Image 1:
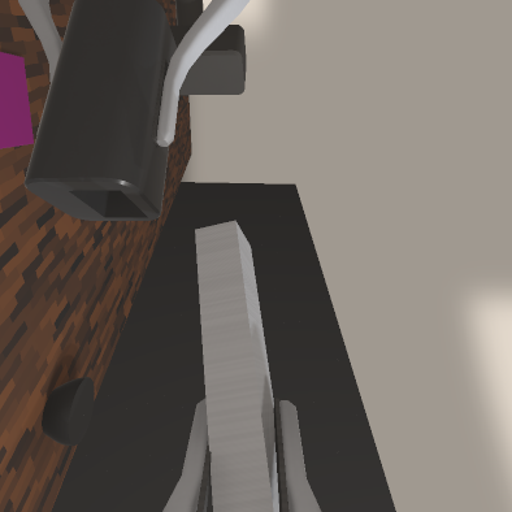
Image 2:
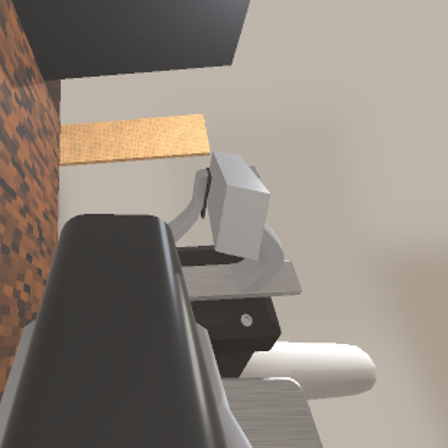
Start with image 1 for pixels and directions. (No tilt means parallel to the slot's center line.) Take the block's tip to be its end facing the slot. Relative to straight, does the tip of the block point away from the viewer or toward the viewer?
away

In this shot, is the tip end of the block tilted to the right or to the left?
It's tilted to the left.

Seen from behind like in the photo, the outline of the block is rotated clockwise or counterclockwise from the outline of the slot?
counterclockwise

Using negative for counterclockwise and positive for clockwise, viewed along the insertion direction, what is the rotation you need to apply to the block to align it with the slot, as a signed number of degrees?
+8.0°

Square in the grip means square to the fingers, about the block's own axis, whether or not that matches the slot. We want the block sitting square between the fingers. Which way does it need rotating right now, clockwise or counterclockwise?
It needs rotating clockwise, by 13.1°.

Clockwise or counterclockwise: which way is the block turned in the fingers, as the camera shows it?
counterclockwise

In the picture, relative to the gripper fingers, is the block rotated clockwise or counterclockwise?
It's rotated counterclockwise.

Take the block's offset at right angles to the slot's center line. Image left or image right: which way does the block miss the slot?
Image right
